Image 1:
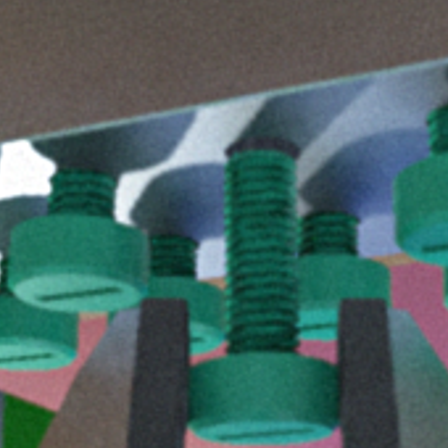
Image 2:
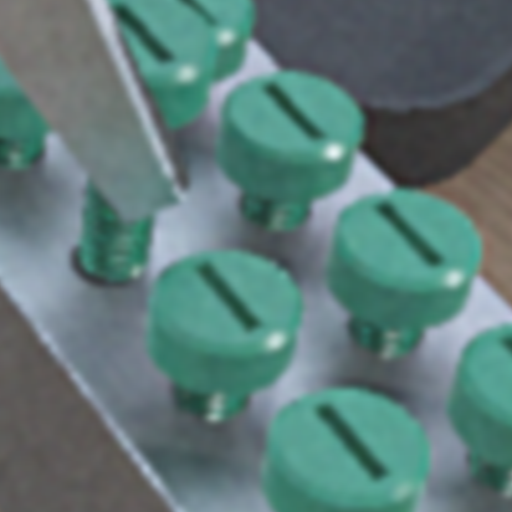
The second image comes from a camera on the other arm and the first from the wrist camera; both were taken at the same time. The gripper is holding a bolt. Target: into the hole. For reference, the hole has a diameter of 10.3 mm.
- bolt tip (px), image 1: (260, 164)
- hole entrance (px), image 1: (262, 152)
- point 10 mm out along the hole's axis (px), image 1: (262, 223)
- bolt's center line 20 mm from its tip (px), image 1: (262, 308)
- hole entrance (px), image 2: (106, 261)
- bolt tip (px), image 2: (114, 256)
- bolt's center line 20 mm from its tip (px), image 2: (128, 137)
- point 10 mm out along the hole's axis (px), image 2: (112, 204)
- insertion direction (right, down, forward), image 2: [-0.04, 0.65, 0.76]
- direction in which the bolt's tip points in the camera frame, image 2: [-0.04, 0.66, 0.75]
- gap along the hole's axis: 1.2 mm
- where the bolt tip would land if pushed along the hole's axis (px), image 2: (113, 262)
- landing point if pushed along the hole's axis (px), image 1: (260, 156)
